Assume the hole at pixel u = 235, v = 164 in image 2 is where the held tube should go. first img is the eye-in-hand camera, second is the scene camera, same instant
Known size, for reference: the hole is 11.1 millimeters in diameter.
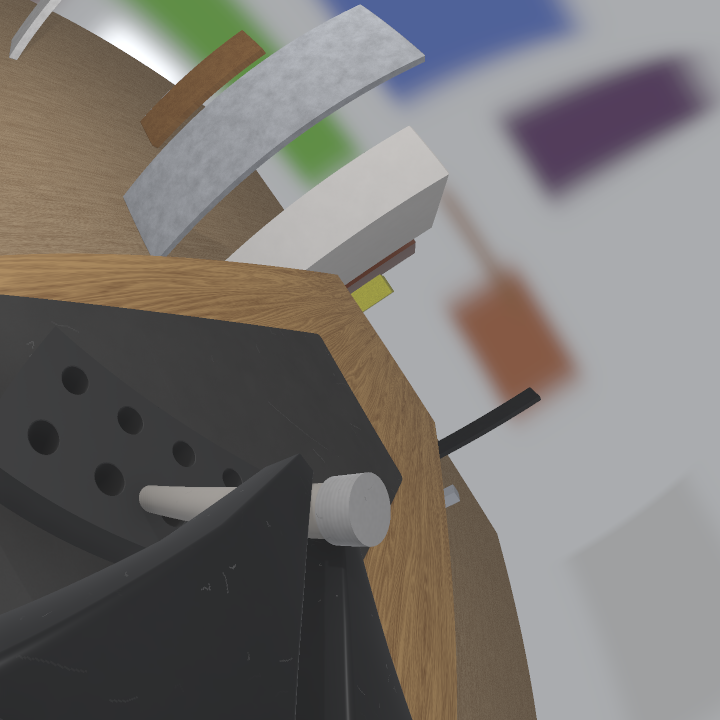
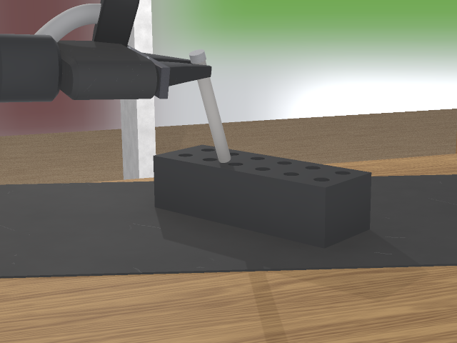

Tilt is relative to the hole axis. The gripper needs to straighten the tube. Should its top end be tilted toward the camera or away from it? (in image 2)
away

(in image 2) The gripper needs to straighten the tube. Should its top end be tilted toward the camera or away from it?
away

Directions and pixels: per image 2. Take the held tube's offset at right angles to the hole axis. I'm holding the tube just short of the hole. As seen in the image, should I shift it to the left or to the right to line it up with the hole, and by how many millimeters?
To the right, 7.9 mm

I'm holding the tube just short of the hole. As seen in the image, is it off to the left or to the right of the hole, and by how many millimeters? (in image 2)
To the left, 7.9 mm

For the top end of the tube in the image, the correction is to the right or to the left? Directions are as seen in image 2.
right

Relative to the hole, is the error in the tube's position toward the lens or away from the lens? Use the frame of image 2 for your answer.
Away from the lens

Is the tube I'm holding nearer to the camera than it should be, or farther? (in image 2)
It's farther than it should be.
